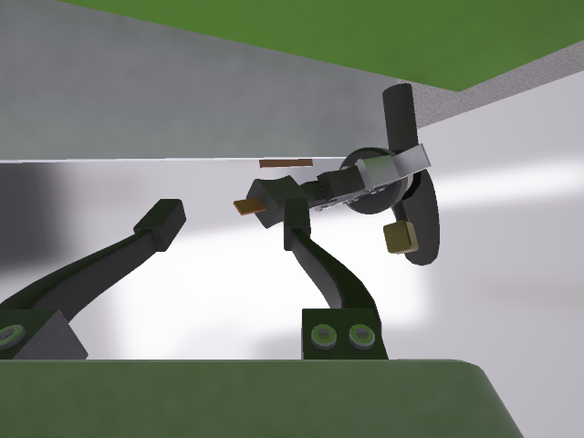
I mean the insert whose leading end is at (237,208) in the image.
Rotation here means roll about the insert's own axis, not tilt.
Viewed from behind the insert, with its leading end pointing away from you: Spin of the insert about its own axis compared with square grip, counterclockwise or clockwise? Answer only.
Clockwise
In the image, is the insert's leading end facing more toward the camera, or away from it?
Toward
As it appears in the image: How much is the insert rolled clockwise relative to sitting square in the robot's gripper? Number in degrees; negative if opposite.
-25
